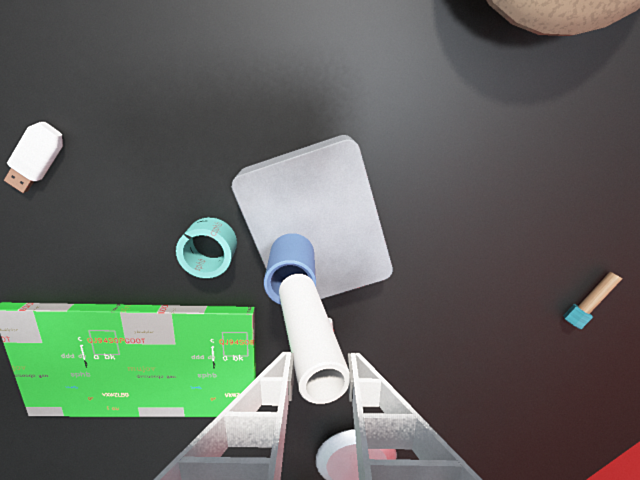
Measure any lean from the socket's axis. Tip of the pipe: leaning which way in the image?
Left
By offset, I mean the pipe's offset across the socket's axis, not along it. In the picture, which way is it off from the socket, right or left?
right
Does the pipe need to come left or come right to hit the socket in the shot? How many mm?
Left, 3.8 mm
